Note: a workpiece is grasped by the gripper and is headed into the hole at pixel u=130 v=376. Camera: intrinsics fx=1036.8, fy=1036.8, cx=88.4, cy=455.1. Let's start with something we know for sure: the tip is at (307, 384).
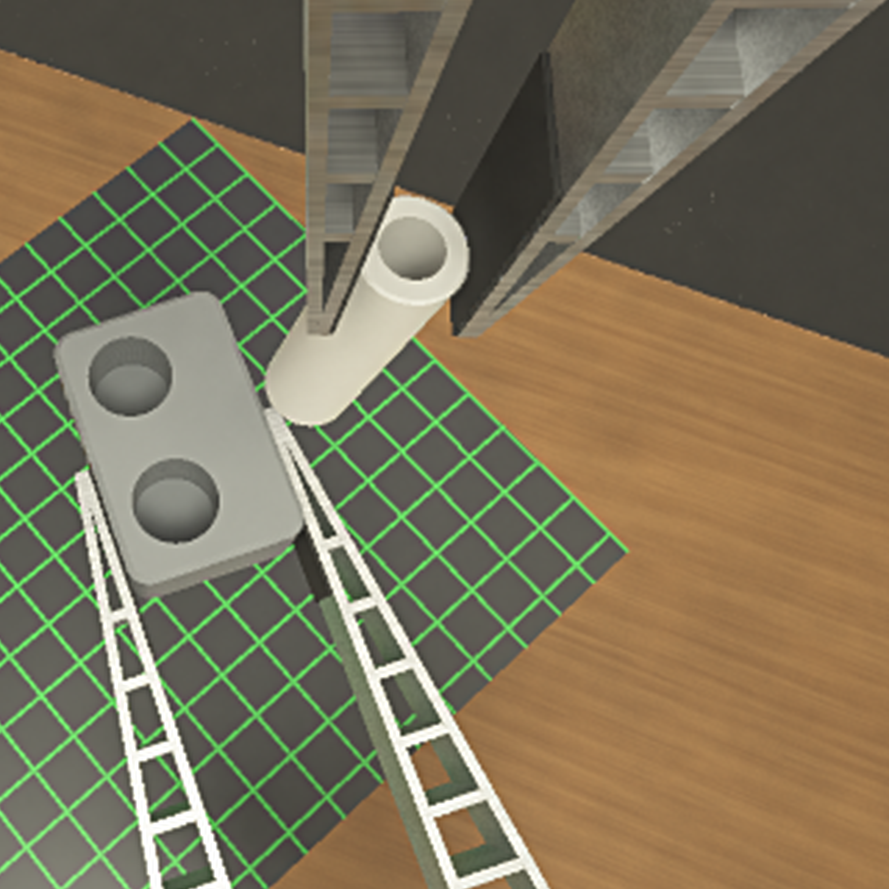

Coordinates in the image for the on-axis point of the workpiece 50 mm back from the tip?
(404, 259)
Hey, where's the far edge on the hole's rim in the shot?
(137, 337)
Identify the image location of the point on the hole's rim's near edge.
(122, 415)
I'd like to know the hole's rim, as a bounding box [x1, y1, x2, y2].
[88, 336, 172, 416]
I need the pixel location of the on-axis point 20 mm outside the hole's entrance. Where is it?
(127, 337)
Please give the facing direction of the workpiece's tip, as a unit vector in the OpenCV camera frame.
[-0.05, 0.26, 0.96]
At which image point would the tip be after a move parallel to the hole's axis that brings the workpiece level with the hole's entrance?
(298, 405)
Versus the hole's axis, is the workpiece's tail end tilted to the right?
Yes
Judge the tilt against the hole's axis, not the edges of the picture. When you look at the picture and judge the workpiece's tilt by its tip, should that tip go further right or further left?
The tip should go further right.
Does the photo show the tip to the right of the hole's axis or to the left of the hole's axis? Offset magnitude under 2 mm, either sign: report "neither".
Right
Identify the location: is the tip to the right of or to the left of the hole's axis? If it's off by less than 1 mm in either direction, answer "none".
Right
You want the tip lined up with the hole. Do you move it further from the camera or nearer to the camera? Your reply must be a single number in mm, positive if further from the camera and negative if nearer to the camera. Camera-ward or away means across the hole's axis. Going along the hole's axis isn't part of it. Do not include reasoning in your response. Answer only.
0.6
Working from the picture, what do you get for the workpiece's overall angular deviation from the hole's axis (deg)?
6°
